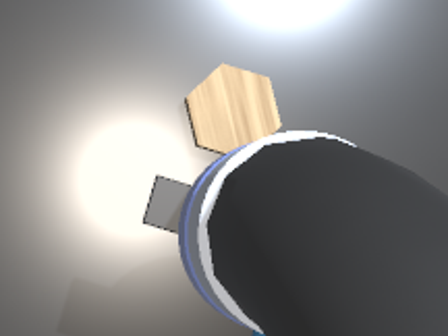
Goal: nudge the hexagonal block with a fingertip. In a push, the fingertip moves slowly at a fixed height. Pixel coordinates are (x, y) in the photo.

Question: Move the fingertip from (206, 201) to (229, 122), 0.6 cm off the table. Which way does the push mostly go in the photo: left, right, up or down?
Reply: up

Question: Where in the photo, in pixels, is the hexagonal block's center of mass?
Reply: (232, 112)

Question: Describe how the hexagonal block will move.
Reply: It slides along with almost no turn.
